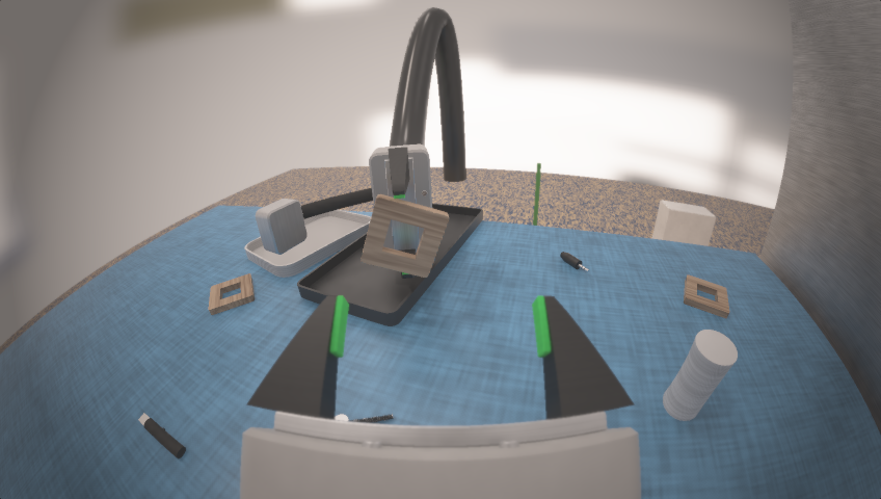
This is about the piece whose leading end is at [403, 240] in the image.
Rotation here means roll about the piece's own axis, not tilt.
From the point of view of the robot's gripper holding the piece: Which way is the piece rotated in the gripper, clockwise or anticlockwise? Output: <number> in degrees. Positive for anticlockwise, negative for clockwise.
21
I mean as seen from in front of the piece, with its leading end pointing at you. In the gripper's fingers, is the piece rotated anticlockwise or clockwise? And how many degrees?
clockwise, 21°
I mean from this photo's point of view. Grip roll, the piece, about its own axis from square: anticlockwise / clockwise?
clockwise
